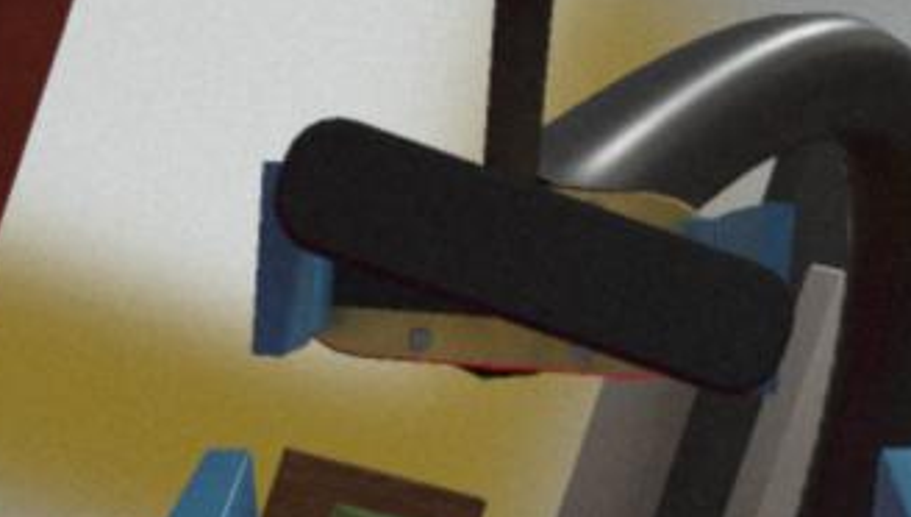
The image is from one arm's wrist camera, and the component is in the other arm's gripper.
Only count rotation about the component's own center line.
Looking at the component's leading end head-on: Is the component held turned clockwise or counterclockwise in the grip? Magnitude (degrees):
15 degrees clockwise
